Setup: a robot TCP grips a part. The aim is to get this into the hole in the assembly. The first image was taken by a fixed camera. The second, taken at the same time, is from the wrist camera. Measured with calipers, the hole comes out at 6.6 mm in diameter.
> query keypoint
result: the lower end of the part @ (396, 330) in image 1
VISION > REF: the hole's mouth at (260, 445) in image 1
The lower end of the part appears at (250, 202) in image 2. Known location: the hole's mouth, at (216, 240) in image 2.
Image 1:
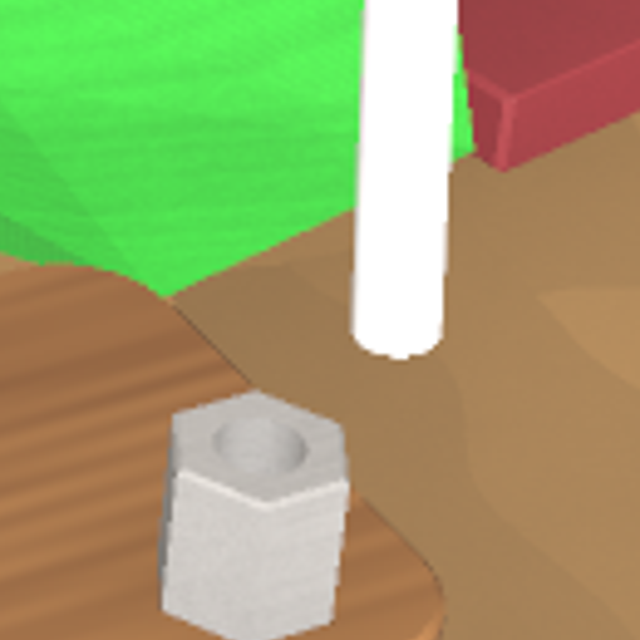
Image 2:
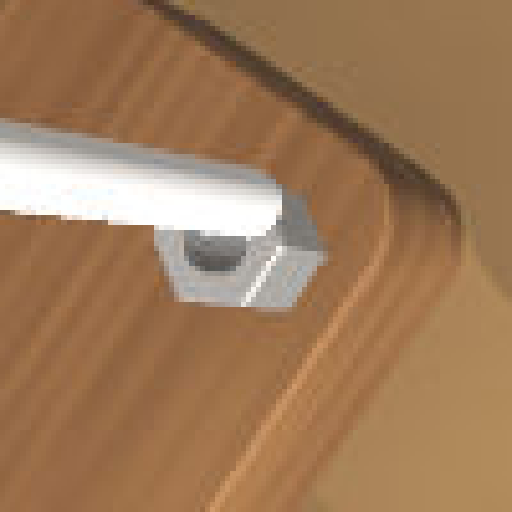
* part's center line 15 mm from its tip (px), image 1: (403, 154)
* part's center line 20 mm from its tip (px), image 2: (147, 186)
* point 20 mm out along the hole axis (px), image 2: (132, 224)
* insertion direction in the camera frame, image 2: [0.29, 0.14, 0.95]
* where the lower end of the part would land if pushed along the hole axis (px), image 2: (293, 213)
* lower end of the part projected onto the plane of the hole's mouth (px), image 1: (377, 463)

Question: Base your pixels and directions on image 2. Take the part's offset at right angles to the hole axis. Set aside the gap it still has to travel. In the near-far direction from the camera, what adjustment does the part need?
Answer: Move it farther from the camera.

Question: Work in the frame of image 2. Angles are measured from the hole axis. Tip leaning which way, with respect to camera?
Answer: Toward the camera.

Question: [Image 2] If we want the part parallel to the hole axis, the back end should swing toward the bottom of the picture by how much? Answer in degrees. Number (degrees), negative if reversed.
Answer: -2

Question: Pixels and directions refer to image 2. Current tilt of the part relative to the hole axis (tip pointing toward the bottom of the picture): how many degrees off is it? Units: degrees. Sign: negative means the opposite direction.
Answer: -2
